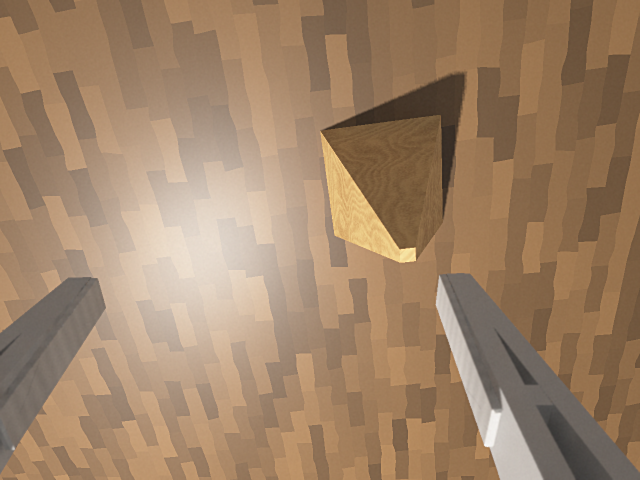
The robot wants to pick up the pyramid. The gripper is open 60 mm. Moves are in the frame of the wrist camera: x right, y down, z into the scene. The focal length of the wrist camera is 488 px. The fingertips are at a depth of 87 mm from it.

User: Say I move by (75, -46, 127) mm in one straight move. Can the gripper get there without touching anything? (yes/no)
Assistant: no
